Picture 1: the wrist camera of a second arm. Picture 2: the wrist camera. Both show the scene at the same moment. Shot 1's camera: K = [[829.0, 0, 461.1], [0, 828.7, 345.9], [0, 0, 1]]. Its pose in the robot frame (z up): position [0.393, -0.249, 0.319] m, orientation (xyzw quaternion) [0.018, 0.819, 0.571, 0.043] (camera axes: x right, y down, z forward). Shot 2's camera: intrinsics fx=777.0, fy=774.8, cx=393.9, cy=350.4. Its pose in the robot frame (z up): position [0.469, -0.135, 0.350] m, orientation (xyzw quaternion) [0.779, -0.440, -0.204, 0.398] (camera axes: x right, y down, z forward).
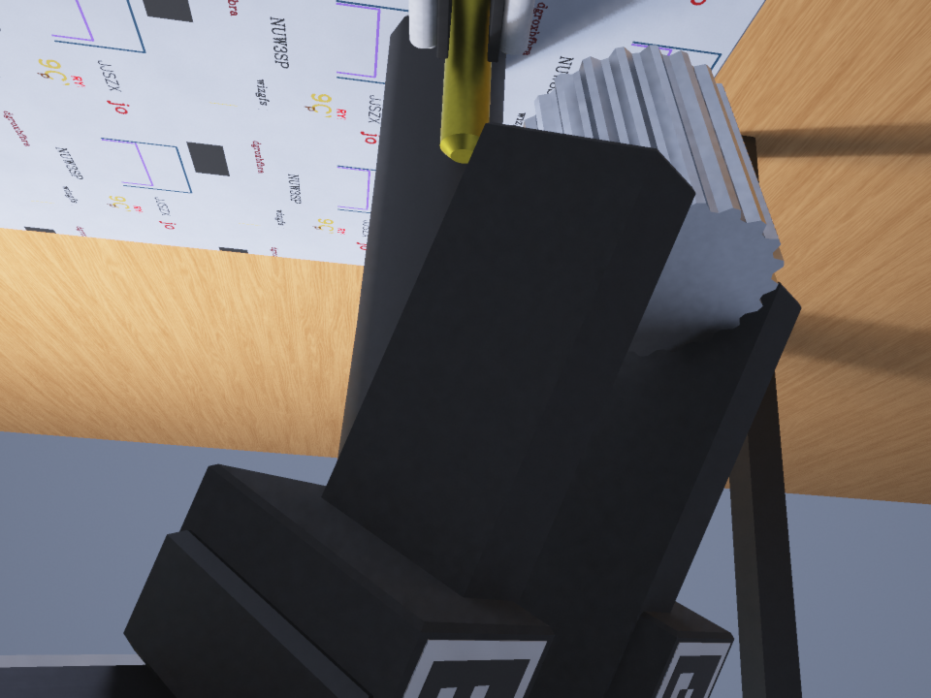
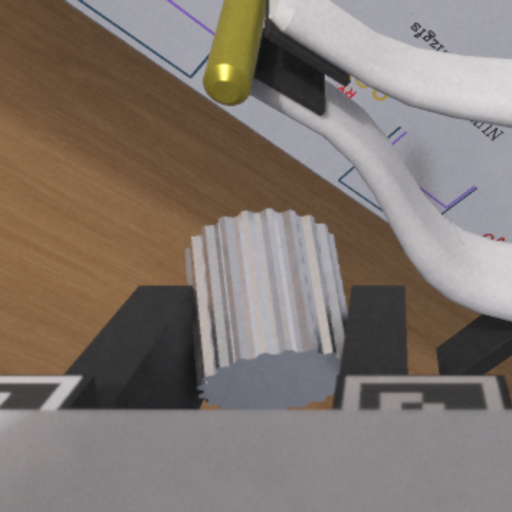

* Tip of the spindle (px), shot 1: (463, 156)
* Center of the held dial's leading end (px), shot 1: (623, 134)
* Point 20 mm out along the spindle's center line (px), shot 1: (456, 292)
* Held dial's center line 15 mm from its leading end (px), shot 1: (646, 230)
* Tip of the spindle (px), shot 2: (225, 91)
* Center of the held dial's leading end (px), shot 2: (261, 251)
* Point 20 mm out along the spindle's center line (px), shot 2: (203, 186)
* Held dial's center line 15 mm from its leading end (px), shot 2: (272, 336)
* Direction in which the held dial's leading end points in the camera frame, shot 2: [-0.18, -0.90, 0.39]
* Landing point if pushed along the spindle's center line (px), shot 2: (265, 224)
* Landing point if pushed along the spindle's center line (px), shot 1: (622, 87)

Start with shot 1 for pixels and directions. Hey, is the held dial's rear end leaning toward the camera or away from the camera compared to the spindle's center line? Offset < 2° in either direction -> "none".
Toward

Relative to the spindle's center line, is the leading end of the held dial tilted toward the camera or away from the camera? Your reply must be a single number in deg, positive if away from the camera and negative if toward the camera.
16.9

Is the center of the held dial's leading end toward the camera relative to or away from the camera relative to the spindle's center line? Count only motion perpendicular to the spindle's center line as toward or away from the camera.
Toward

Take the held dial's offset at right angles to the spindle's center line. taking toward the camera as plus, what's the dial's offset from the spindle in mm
+15.2 mm
